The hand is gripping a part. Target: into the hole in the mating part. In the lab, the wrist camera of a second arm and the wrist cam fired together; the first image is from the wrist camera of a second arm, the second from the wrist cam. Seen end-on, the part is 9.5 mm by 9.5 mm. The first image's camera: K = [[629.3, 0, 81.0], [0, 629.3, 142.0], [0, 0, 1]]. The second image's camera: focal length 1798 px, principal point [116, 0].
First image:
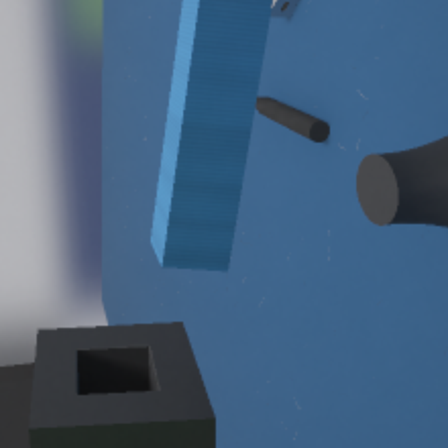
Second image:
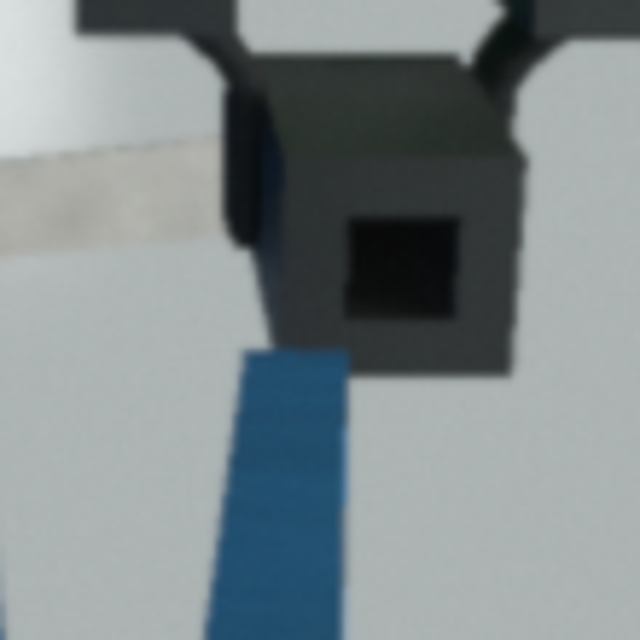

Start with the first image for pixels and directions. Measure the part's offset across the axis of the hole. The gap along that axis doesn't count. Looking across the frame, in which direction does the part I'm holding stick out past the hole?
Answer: To the right.
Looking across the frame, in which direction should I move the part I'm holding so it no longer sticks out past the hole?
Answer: To the left.
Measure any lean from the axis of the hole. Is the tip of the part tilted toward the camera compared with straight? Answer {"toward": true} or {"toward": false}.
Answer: {"toward": true}
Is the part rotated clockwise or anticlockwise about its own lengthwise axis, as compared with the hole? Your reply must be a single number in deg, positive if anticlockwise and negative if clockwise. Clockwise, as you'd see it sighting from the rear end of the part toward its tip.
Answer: 2
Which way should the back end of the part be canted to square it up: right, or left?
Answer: It should be canted left.
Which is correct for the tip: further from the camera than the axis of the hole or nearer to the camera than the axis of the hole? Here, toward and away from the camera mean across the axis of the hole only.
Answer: Further
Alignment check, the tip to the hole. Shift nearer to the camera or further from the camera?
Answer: Nearer
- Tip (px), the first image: [187, 255]
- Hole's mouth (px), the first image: [115, 368]
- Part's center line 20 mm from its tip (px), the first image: [207, 123]
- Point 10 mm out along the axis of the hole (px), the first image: [113, 304]
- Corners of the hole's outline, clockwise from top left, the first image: [77, 349], [148, 345], [158, 389], [78, 394]
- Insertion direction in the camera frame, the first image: [0.05, 0.97, 0.24]
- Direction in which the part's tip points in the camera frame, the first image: [-0.10, 0.97, 0.23]
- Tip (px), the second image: [296, 398]
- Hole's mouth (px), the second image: [400, 270]
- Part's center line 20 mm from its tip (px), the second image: [287, 518]
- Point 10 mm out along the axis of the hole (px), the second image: [419, 315]
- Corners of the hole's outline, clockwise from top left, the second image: [347, 218], [459, 218], [453, 321], [343, 321]
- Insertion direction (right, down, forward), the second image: [-0.02, -0.27, 0.96]
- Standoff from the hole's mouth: 13.9 mm
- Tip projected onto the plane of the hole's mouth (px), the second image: [280, 329]
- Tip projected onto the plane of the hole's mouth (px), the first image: [188, 339]
